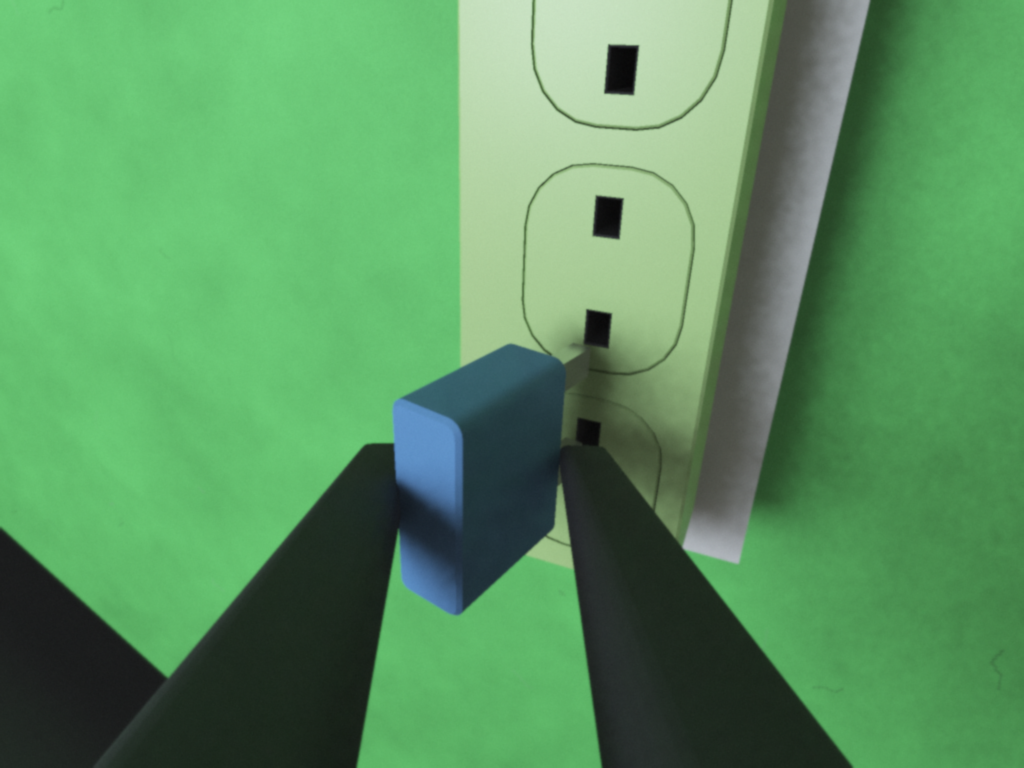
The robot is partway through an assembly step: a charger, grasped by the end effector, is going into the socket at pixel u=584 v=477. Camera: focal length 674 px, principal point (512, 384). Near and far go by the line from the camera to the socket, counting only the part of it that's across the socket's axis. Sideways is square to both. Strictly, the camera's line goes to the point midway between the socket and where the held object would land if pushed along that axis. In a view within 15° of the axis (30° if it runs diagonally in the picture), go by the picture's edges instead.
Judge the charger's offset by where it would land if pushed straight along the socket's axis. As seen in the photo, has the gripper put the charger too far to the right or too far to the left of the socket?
It has put it too far to the left.
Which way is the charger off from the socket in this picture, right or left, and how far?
Left, 9 mm
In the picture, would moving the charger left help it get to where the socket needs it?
No
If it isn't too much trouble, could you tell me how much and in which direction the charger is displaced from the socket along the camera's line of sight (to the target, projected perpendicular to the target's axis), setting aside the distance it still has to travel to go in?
16 mm toward the camera
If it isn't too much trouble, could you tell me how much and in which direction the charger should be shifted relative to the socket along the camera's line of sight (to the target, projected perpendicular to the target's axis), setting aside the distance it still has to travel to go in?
16 mm away from the camera
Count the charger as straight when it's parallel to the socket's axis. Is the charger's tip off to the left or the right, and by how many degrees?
The right, 12.9°
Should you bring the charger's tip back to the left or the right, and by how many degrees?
The left, 12.9°
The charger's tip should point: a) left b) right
a
